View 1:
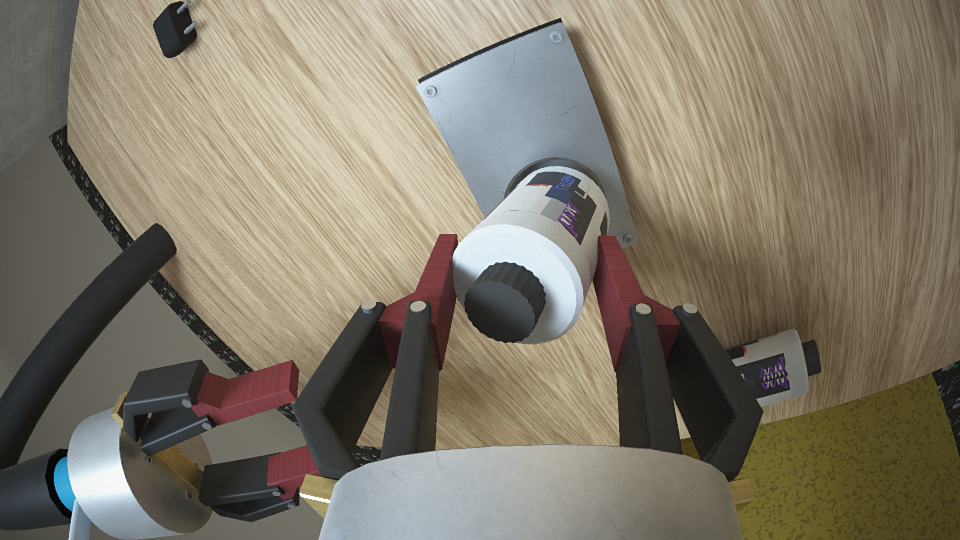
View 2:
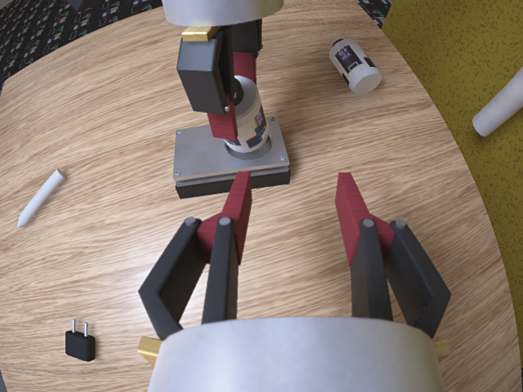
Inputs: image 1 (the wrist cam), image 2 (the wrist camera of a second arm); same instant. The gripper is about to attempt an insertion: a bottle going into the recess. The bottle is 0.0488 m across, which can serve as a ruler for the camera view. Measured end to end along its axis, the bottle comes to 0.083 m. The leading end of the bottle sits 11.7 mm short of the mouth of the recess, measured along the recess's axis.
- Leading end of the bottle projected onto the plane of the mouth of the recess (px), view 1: [558, 202]
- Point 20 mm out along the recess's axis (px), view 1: [558, 225]
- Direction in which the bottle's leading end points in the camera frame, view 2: [0.15, 0.23, 0.96]
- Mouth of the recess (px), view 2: [248, 141]
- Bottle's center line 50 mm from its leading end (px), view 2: [235, 108]
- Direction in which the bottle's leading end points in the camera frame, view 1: [0.40, -0.50, 0.77]
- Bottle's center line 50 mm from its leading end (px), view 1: [530, 263]
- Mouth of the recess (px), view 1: [555, 206]

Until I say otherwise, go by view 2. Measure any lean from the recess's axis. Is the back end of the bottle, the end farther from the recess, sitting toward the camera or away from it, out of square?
Toward the camera

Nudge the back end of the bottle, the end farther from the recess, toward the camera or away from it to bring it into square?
Away from it
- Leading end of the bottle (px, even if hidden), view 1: [560, 213]
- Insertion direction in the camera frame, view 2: [0.02, 0.52, 0.85]

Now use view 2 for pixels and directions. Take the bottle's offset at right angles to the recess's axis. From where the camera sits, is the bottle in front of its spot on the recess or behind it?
behind

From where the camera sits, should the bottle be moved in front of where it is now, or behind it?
in front
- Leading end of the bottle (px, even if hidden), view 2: [246, 132]
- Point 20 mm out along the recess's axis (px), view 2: [247, 128]
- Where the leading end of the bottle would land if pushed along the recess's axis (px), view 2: [247, 139]
